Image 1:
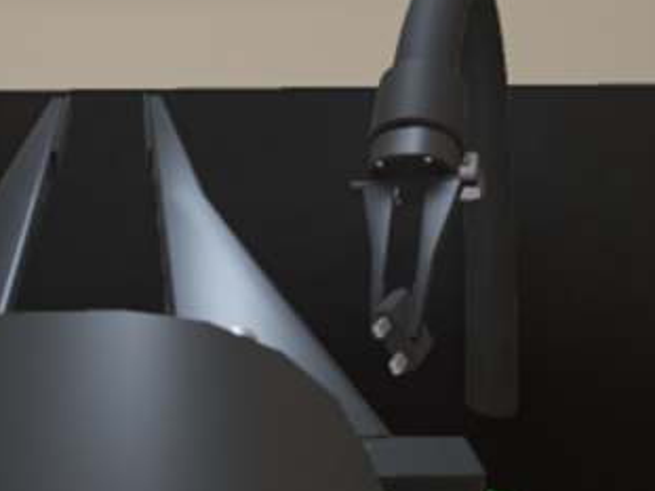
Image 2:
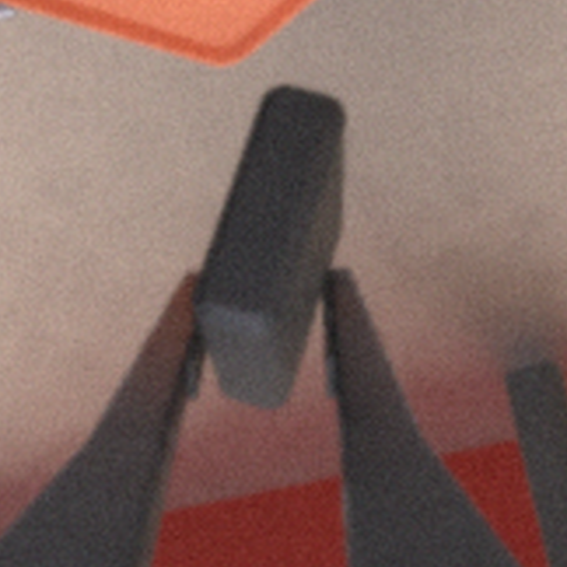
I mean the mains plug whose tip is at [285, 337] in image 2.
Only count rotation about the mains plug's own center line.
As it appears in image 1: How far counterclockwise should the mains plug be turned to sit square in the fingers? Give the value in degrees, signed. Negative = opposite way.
-18
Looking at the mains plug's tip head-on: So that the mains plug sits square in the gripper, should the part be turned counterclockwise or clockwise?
clockwise
